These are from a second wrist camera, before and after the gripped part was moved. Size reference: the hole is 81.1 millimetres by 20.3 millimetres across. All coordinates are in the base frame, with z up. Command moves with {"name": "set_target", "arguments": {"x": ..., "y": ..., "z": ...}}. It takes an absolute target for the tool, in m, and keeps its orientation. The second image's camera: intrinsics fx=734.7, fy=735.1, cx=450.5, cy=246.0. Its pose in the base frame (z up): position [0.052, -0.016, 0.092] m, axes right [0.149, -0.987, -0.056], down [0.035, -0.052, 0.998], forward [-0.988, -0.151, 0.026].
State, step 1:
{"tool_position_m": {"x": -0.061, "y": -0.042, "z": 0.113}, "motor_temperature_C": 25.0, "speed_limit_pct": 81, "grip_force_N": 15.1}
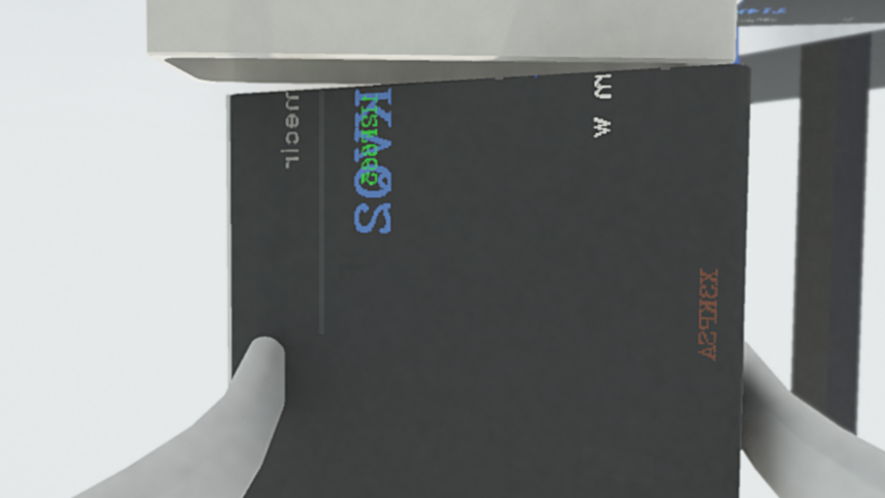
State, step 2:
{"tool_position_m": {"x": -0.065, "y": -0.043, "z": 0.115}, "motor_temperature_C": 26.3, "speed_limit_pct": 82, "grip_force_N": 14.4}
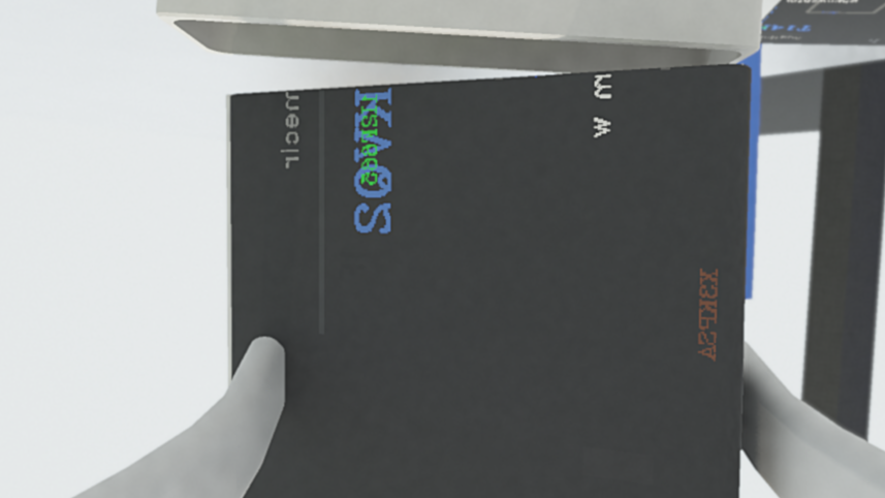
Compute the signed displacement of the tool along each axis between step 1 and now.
{"x": -0.004, "y": -0.001, "z": 0.002}
